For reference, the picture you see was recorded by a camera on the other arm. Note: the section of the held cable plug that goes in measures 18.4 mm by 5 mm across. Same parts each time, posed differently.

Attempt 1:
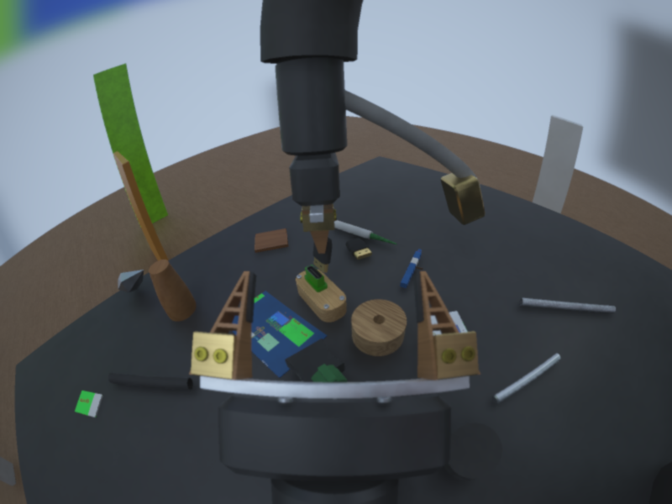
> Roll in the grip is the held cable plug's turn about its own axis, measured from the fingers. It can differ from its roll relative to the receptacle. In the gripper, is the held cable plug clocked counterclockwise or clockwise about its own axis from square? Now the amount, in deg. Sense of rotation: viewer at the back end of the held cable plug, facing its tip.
Counterclockwise, 32°

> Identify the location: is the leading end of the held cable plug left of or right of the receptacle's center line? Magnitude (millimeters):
Right, 6.1 mm

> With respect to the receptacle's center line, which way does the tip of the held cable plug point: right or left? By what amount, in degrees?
Left, 11°

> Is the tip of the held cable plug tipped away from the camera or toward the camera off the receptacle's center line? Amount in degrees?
Toward, 9°
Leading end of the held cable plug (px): (320,267)
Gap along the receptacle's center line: 1.8 mm

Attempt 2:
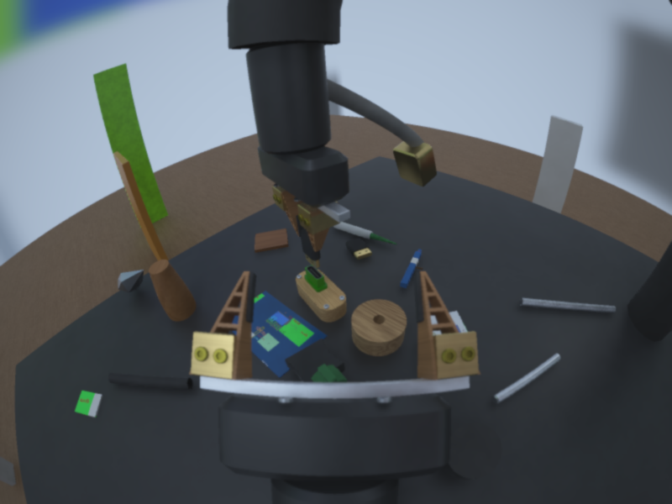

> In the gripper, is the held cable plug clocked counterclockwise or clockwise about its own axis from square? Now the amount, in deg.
0°

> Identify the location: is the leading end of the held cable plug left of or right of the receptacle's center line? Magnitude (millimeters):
0.0 mm

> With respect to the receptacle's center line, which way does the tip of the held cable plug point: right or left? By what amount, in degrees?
0°

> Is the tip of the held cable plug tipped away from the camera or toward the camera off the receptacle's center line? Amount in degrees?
0°
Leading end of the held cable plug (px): (312,262)
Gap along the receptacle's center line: 11.1 mm
